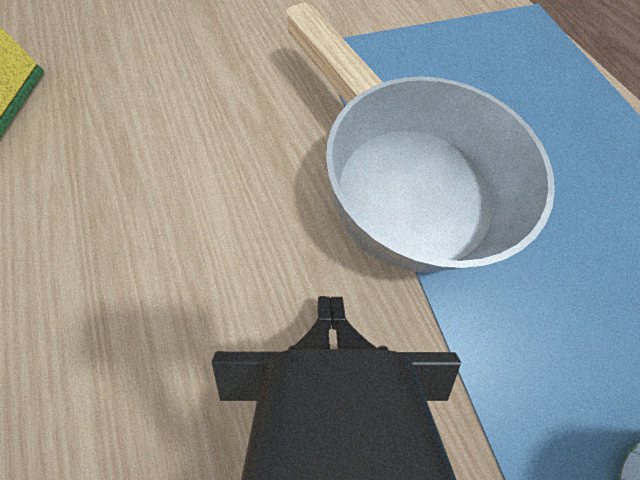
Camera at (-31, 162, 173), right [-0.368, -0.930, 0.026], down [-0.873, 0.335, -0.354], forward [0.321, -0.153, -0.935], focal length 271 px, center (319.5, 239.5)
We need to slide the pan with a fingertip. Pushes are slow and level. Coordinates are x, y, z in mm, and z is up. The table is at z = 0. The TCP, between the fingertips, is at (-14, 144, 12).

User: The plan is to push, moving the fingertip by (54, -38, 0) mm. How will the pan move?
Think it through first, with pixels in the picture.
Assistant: The push goes from (330, 301) to (351, 204).
In the picture, it goes mostly up.
The center of mass is at (414, 174).
The push's line passes left of the center of mass.
Pushing up, left of the center of mass, turns it clockwise.
Answer: It slides, and turns clockwise by about 10° (seen from above).
